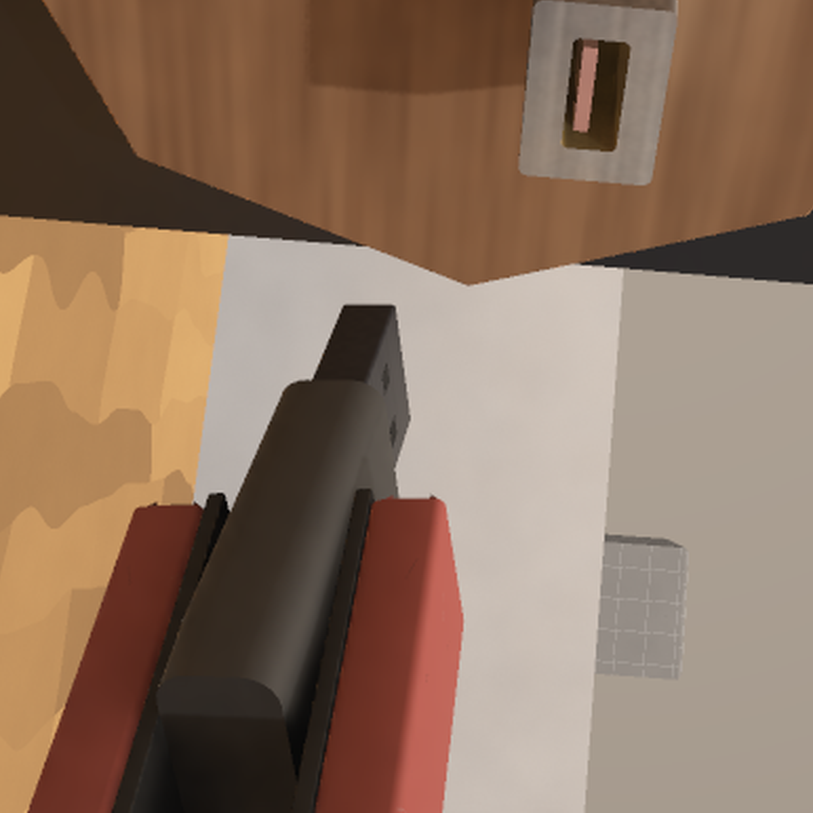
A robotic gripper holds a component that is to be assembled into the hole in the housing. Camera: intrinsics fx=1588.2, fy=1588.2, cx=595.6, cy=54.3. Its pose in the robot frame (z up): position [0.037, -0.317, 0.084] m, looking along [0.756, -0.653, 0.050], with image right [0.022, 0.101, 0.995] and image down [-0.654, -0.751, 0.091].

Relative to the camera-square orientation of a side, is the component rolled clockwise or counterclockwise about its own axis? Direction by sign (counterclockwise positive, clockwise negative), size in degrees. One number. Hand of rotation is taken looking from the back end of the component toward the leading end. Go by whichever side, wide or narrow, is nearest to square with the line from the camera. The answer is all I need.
23
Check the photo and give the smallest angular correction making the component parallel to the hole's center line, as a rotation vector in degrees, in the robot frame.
[0, 6, 10]
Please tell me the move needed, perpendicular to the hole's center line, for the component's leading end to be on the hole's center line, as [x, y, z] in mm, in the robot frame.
[1.1, 13.4, 16.7]
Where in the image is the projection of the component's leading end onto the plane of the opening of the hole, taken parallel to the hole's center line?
[406, 192]
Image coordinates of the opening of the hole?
[595, 96]
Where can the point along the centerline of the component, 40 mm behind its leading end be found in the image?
[235, 754]
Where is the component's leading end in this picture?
[377, 362]
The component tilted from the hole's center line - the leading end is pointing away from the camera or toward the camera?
away
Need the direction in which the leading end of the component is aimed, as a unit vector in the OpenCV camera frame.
[0.10, -0.43, 0.90]
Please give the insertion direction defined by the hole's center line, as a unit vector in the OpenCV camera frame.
[0.01, -0.59, 0.81]
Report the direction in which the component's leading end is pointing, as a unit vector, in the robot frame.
[0.96, -0.25, 0.10]
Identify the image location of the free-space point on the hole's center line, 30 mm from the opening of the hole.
[589, 338]
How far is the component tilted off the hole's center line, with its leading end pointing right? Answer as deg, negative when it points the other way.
6
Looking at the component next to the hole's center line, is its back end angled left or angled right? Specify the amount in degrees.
left, 6°
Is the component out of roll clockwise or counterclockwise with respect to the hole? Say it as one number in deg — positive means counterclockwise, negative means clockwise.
10
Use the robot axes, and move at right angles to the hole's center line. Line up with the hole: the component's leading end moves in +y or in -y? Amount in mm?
+y, 13.4 mm
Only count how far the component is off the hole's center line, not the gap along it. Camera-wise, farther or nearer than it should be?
Farther
